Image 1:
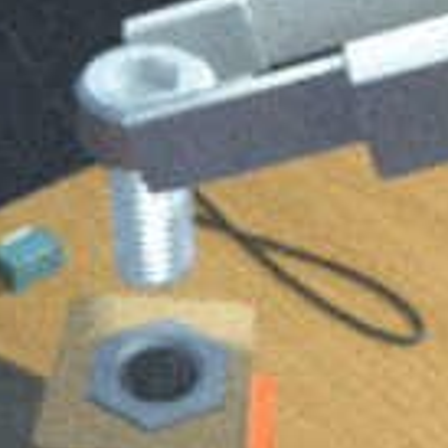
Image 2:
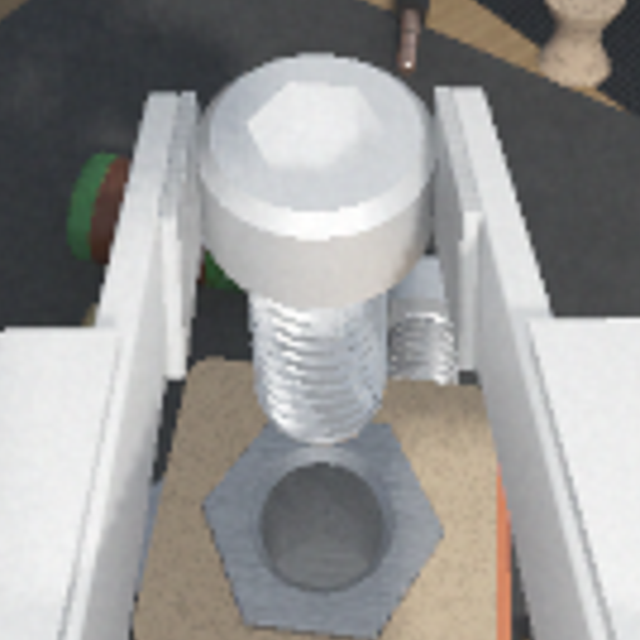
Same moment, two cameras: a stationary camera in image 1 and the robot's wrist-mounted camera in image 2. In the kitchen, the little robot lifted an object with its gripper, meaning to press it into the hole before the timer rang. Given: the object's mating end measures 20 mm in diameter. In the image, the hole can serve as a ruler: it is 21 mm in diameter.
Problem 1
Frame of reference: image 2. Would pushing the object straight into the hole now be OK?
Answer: Yes. It's lined up and straight, so guide it straight in.
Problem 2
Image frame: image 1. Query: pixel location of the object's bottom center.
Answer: (153, 263)
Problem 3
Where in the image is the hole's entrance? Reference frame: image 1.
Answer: (158, 368)
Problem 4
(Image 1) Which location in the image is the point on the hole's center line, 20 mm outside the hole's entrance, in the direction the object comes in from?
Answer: (156, 312)
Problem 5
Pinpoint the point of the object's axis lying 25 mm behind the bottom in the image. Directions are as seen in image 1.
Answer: (149, 183)
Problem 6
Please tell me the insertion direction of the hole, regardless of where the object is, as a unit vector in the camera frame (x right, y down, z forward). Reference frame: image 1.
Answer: [0.02, 0.82, 0.57]
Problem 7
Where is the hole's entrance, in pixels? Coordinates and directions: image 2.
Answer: (321, 515)
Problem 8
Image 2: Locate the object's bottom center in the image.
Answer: (320, 387)
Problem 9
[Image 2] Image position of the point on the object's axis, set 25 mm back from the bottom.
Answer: (318, 281)
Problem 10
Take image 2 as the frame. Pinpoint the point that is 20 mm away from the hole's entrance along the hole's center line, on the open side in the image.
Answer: (321, 448)
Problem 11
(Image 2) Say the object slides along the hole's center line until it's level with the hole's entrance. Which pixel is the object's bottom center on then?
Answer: (321, 514)
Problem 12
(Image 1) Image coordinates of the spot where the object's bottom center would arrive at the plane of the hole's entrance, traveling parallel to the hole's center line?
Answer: (157, 368)
